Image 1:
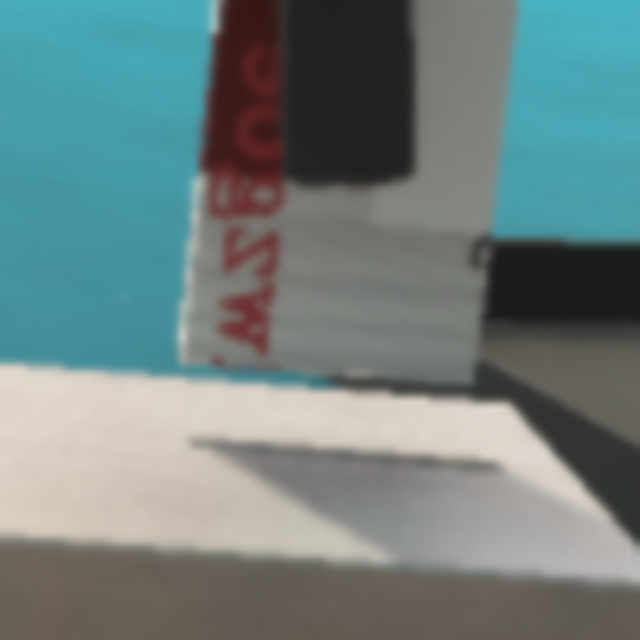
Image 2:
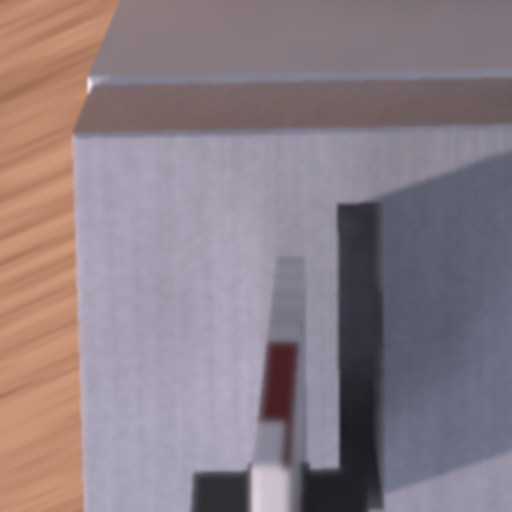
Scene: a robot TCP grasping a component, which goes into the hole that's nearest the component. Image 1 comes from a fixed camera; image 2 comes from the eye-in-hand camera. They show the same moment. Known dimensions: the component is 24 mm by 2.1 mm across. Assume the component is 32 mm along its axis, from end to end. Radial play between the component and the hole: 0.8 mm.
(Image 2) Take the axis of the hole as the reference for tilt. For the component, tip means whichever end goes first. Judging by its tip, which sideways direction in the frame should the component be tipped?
Left
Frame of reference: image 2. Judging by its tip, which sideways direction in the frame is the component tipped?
Right
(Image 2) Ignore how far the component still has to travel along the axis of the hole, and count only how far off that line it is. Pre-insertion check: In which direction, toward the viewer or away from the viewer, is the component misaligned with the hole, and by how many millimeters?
Away from the viewer, 1.0 mm
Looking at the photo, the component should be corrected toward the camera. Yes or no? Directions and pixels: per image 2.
Yes
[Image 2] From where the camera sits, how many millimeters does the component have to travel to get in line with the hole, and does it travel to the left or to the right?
5.6 mm, to the right
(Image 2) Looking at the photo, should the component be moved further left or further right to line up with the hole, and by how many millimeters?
Further right, 5.6 mm
